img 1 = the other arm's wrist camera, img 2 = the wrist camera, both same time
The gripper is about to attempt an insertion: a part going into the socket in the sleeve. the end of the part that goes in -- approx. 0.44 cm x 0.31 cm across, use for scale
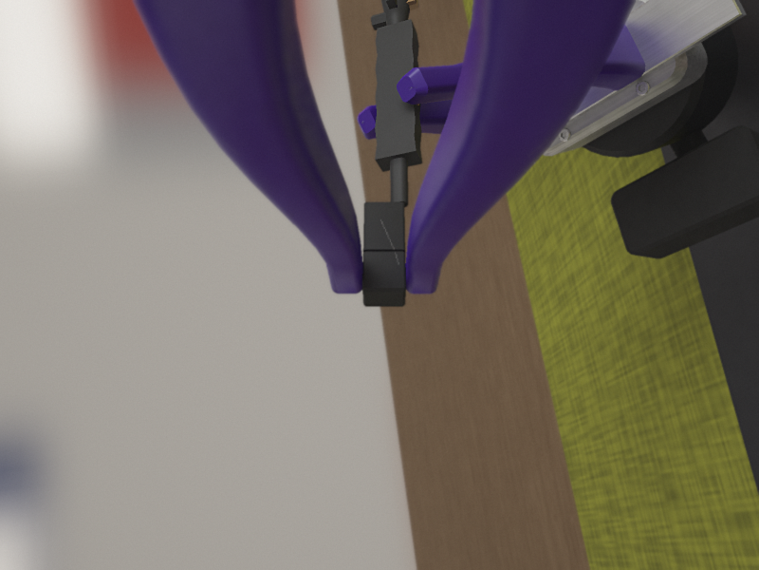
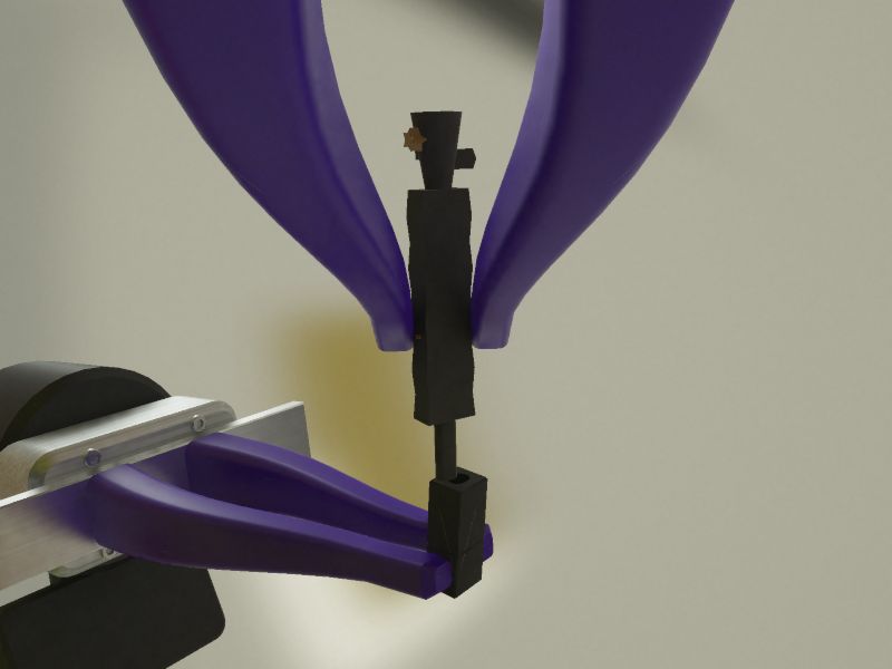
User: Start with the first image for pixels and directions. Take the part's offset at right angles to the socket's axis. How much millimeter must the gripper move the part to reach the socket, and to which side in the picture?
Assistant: 3.6 mm to the left
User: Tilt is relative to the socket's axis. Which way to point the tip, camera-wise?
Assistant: Toward the camera.
